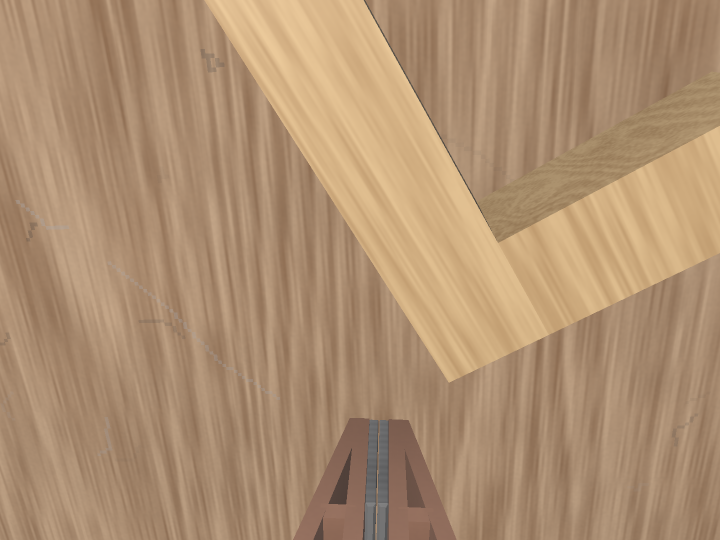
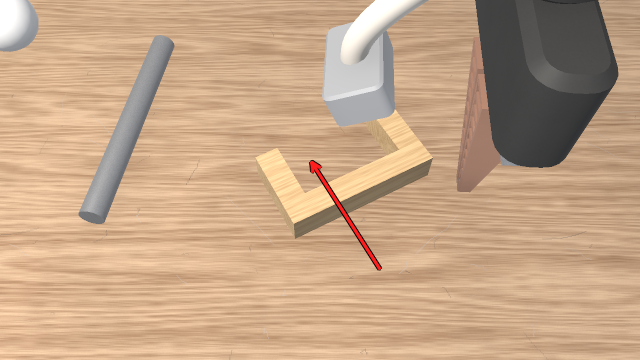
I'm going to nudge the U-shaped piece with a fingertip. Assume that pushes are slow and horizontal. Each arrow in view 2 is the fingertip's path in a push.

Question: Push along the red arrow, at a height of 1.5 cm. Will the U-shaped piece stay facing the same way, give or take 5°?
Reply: No

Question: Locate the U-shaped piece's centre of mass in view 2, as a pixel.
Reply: [349, 174]
